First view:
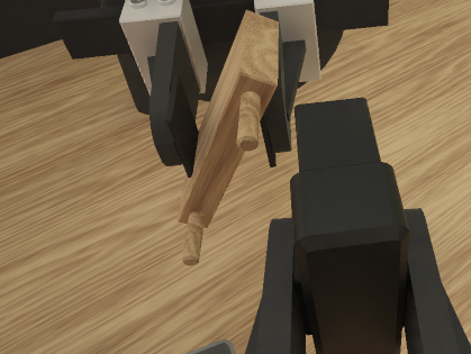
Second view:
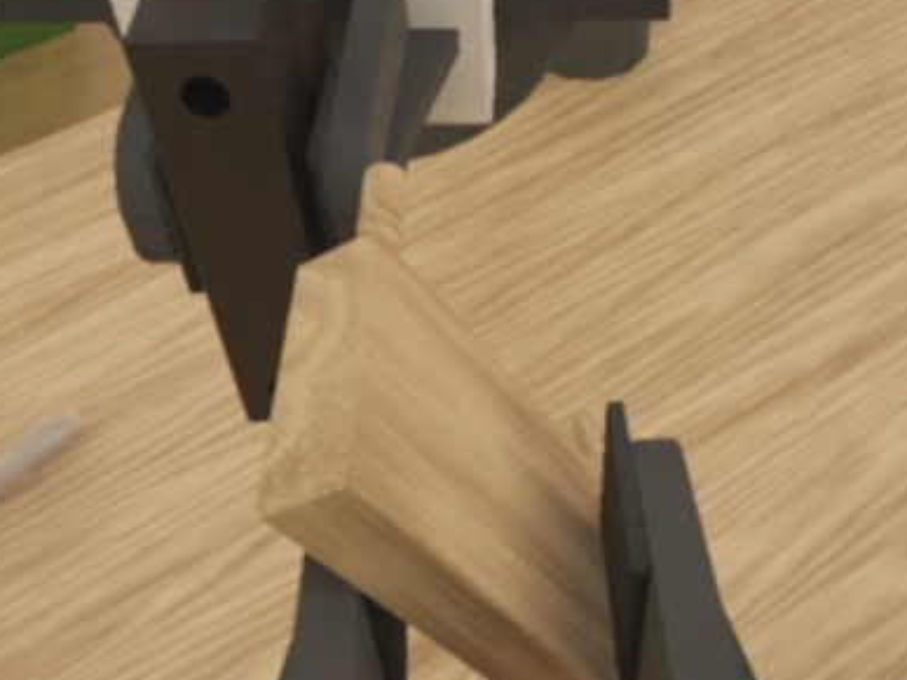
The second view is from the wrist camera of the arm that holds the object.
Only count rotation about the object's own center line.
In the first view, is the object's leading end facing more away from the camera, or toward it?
Toward
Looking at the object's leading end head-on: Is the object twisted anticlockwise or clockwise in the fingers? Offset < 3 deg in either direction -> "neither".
Clockwise
